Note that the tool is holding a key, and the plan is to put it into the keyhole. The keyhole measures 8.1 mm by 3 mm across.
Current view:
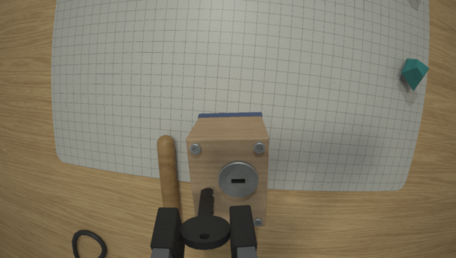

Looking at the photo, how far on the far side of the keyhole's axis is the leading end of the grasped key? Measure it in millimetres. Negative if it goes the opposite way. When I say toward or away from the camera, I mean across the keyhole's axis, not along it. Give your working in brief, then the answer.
Tip at x=208, y=189, keyhole at x=238, y=181
Gap along the axis ≈ 3.2 mm
Pushed straight in, it lands at x=208, y=187
Its miss has a component of 9.6 px away from the camera
Scale that way ≈ 1.45 px/mm
Offset = 9.6 / 1.45 = 6.6 mm
So: 6.6

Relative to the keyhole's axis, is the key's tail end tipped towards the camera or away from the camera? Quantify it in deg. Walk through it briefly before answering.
Tip at x=208, y=189
50 mm back along its center line: x=204, y=242
If it were straight, that would be at x=194, y=252
The difference has a component of 11.2 px towards the camera
At about 1.64 px/mm, that's 11.2 / 1.64 = 6.8 mm
Its tail end leans asin(6.8 / 50) = 8° that way, so its tip points away from the camera
So: Towards, 8°

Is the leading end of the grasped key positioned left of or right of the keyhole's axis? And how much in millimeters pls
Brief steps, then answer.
Tip at x=208, y=189, keyhole at x=238, y=181
Gap along the axis ≈ 3.2 mm
Pushed straight in, it lands at x=208, y=187
Its miss has a component of 28.6 px left
Scale that way ≈ 1.71 px/mm
Offset = 28.6 / 1.71 = 16.7 mm
So: Left, 16.7 mm
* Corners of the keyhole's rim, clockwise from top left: x=231, y=178, x=245, y=178, x=245, y=183, x=231, y=183
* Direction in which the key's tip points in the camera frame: [-0.05, -0.18, 0.98]
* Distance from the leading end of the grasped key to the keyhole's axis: 18.0 mm
